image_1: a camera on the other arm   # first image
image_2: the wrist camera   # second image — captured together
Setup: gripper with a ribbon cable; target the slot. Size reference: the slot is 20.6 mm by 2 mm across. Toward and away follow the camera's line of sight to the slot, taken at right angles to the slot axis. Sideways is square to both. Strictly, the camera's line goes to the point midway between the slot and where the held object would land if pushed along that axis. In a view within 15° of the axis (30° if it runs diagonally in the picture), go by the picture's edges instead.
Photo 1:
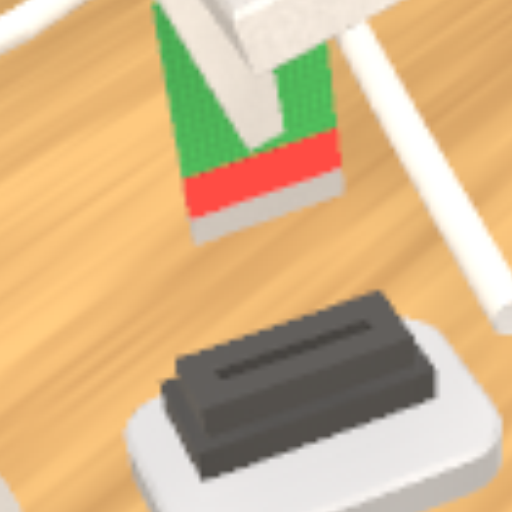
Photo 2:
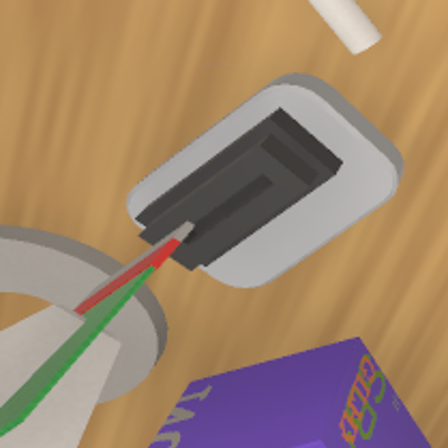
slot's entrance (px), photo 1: [293, 348]
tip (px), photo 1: [269, 216]
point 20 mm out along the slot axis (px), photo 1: [280, 224]
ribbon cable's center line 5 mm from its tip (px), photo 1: [264, 184]
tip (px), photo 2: [143, 257]
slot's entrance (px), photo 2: [223, 211]
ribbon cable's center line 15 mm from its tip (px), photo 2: [77, 330]
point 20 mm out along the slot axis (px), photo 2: [164, 282]
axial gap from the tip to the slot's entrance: 18.2 mm
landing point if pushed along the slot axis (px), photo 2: [202, 194]
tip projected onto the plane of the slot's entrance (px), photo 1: [281, 327]

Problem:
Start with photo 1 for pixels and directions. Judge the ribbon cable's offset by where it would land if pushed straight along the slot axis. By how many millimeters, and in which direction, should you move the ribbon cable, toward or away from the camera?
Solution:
4.0 mm toward the camera

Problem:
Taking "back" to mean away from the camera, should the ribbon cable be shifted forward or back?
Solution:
forward

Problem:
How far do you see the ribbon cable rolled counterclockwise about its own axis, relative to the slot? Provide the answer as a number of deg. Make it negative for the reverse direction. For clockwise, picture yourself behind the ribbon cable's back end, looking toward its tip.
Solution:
0

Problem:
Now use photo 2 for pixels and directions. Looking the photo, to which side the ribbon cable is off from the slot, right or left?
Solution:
Left

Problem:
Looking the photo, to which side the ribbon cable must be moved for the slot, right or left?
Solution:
Right
